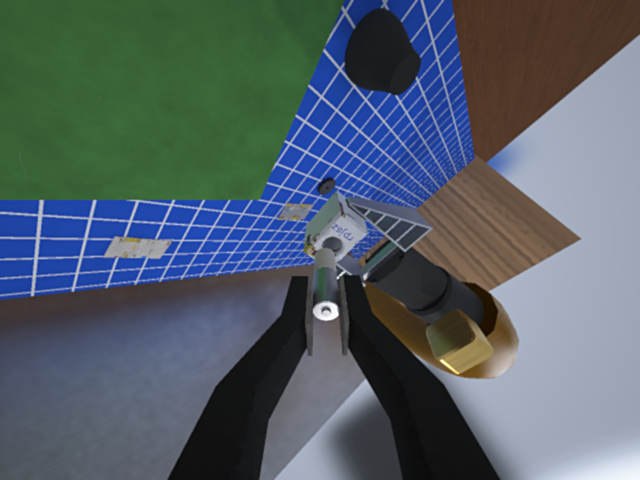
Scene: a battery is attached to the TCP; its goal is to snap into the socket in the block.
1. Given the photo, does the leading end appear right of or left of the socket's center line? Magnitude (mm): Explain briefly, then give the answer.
Leading end at (324, 256), socket at (332, 246)
Gap along the axis ≈ 11.4 mm
Pushed straight in, it lands at (324, 247)
Its miss has a component of 7.9 px left
Scale that way ≈ 1.34 px/mm
Offset = 7.9 / 1.34 = 5.9 mm
Final answer: Left, 5.9 mm
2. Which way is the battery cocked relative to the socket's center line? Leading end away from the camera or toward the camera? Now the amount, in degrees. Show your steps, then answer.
If it were straight, the battery would be seen about 35° from end-on
It's seen about 35° from end-on
Its back end leans 35 - 35 = 0°
Final answer: 0 deg
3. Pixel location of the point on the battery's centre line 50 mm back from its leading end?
(326, 311)
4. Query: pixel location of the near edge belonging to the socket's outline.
(332, 237)
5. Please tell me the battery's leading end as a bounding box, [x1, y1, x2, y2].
[314, 247, 334, 264]
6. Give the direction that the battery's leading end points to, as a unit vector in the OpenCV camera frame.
[0.00, -0.51, 0.86]
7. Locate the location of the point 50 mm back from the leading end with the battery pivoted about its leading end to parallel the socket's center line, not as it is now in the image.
(326, 311)
